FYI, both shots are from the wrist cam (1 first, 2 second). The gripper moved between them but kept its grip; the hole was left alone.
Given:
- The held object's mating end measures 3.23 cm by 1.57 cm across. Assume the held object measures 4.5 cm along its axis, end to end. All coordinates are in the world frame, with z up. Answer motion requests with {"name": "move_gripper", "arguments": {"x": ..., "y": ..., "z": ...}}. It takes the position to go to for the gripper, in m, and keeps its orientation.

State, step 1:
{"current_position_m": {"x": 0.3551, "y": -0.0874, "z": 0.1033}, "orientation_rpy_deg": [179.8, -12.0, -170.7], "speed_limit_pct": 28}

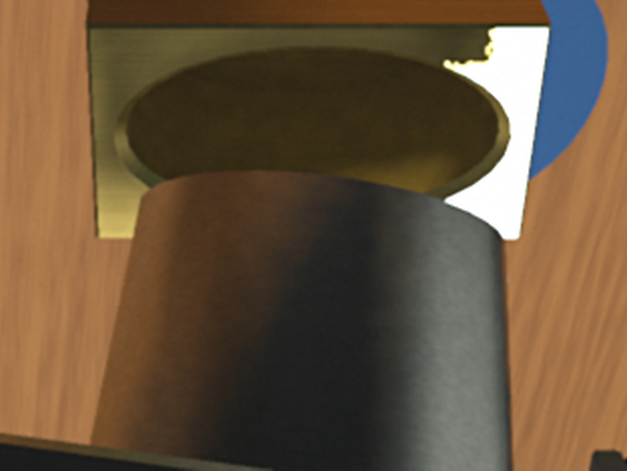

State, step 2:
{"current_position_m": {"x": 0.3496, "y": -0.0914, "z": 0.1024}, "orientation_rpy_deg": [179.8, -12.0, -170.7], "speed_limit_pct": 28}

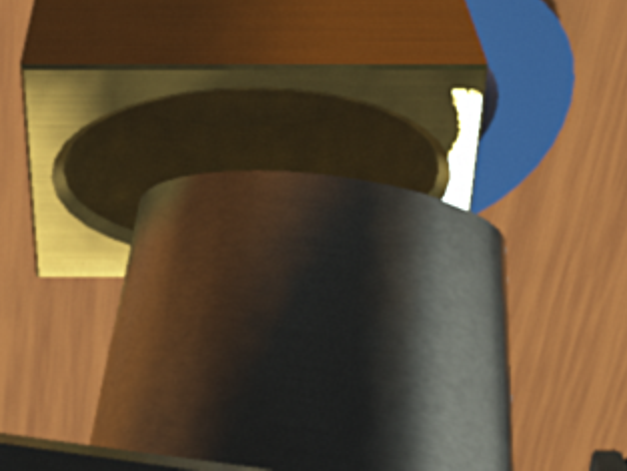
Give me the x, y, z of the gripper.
{"x": 0.3496, "y": -0.0914, "z": 0.1024}

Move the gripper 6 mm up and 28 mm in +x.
{"name": "move_gripper", "arguments": {"x": 0.3776, "y": -0.0914, "z": 0.1084}}

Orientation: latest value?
[179.8, -12.0, -170.7]
